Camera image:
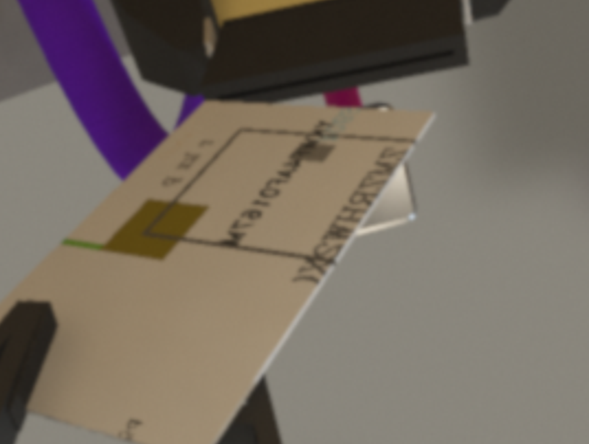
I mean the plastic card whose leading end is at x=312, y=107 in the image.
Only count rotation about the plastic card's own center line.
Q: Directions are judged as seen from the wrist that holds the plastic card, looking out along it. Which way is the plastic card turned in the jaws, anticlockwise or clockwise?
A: anticlockwise

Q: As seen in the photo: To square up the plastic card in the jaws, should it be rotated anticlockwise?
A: no

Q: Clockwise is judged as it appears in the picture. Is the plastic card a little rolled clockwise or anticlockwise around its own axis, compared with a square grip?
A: anticlockwise
